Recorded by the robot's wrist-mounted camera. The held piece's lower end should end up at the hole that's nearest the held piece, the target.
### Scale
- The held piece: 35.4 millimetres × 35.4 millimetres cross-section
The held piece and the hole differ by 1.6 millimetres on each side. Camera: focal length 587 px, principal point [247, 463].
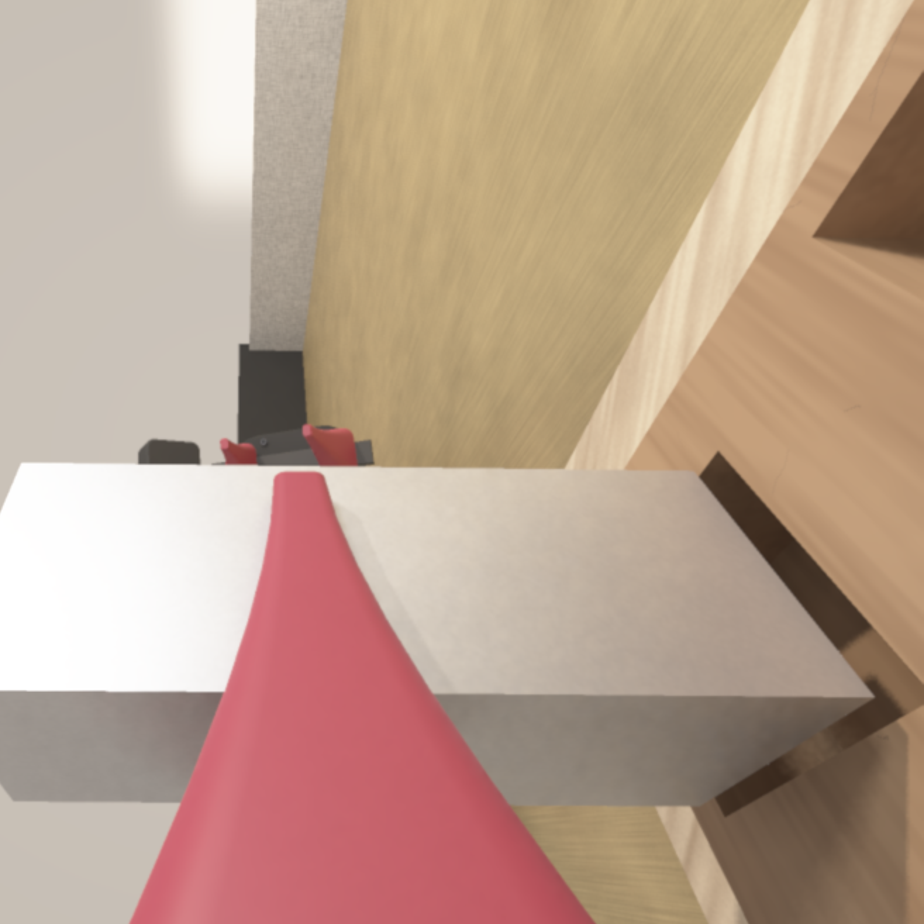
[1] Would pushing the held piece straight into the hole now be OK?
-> Yes. It's lined up and straight, so guide it straight in.

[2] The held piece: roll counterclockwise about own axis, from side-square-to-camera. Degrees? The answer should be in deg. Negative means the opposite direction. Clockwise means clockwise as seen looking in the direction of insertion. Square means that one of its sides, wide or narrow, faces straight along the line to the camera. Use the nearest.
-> 31

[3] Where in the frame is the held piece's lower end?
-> [696, 637]

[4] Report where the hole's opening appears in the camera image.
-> [721, 631]

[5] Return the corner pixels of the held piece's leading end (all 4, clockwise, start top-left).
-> [693, 470], [874, 697], [698, 806], [596, 603]

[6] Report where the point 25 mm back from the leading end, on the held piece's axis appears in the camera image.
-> [530, 635]

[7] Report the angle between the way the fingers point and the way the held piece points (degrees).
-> 90

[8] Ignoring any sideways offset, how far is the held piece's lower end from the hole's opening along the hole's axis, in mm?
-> 3.6 mm

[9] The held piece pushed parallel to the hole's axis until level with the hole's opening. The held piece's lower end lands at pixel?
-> [720, 637]
